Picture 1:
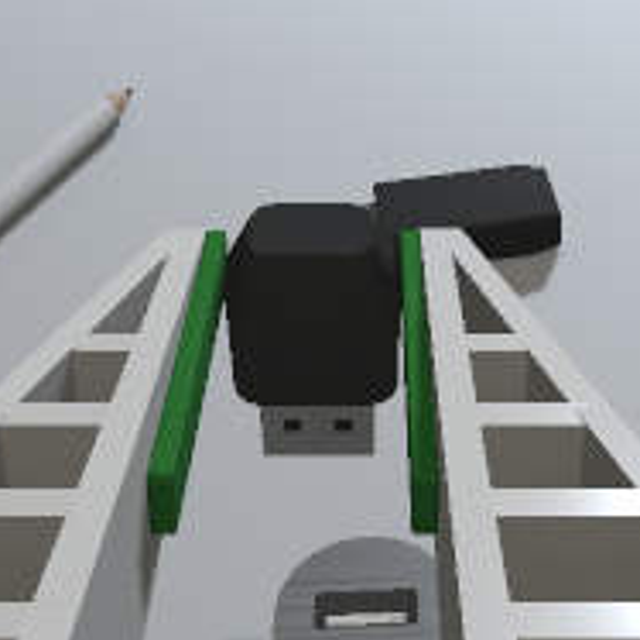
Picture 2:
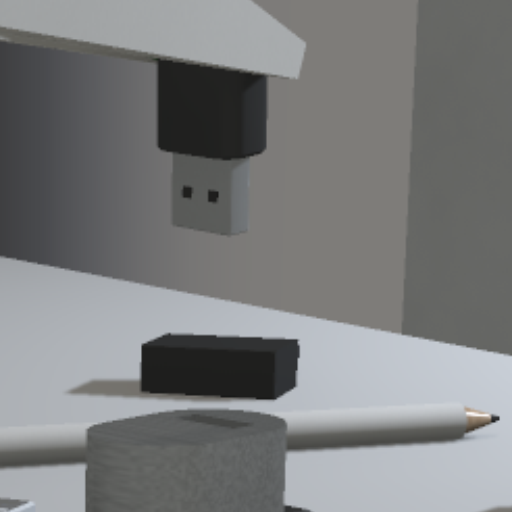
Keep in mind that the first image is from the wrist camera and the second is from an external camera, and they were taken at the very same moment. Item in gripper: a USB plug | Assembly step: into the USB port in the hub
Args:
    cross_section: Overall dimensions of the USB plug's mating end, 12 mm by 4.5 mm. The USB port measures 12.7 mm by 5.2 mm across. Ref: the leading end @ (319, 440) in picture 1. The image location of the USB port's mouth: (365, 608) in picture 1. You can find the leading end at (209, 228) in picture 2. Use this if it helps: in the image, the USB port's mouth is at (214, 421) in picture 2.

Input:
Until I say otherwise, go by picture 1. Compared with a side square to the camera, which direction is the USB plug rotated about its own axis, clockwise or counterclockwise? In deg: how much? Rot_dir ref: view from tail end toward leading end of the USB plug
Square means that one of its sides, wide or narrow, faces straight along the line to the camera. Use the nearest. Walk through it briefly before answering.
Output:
Across its leading end, its midline runs from (264, 440) to (374, 440)
Square to the camera, that would run from (264, 442) to (374, 437)
So it's rolled about 4° clockwise
=> 4° clockwise
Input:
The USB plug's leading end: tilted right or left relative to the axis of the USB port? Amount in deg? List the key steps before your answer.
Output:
Leading end at (319, 440)
30 mm back along its center line: (311, 249)
If it were straight, that would be at (285, 226)
The difference has a component of 21.9 px right
At about 10.57 px/mm, that's 21.9 / 10.57 = 2.1 mm
Its tail end leans asin(2.1 / 30) = 4° that way, so its leading end points left
=> 4° left
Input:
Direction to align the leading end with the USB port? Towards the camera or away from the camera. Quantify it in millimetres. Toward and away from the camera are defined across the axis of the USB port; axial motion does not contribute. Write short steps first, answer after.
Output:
Picture 1: leading end at (319, 440), USB port at (365, 608)
Picture 2: leading end at (209, 228), USB port at (214, 421)
Let g be the gap along the axis, d the offset away from picture 1's camera, and s the offset to the right in picture 1
s ≈ -2.4 mm
In picture 1 it looks 18.1 mm out along the axis: 0.58 g + 0.81 d + 0.01 s = 18.1
In picture 2 it looks 29.7 mm out along the axis: 0.98 g + 0.15 d - 0.1 s = 29.7
Solving: g = 29.9 mm, d = 1.0 mm
=> 1.0 mm towards
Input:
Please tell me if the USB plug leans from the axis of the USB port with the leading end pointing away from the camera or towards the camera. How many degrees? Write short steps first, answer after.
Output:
Leading end at (319, 440)
30 mm back along its center line: (311, 249)
If it were straight, that would be at (285, 226)
The difference has a component of 24.3 px towards the camera
At about 6.66 px/mm, that's 24.3 / 6.66 = 3.6 mm
Its tail end leans asin(3.6 / 30) = 7° that way, so its leading end points away from the camera
=> 7° away
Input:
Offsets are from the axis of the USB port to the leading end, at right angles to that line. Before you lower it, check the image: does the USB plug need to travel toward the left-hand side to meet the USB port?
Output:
No
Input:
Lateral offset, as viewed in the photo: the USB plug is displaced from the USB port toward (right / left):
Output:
Left
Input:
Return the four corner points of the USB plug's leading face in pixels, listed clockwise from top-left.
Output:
(265, 423), (374, 423), (374, 457), (263, 457)
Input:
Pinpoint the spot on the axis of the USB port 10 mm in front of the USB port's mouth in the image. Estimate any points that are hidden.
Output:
(358, 557)
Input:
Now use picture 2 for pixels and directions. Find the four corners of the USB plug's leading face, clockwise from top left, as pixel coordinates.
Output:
(170, 225), (190, 220), (249, 231), (229, 236)
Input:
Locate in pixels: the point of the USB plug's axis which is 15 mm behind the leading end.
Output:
(211, 130)
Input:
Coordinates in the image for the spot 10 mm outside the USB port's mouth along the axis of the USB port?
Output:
(215, 358)
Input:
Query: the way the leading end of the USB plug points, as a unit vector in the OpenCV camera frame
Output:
[0.05, 0.92, 0.38]
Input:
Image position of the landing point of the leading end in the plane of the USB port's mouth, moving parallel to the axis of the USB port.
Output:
(205, 418)
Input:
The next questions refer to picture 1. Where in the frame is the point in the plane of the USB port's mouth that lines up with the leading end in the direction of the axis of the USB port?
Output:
(345, 605)
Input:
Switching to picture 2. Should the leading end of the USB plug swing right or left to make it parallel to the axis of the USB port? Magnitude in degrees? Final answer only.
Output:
1° left
